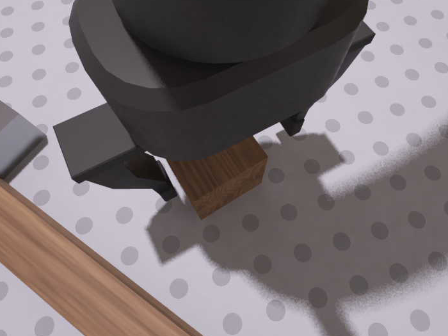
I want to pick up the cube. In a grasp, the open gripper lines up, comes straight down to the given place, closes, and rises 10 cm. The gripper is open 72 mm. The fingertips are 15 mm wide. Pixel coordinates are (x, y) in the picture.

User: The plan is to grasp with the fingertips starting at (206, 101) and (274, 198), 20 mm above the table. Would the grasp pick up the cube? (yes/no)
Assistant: yes
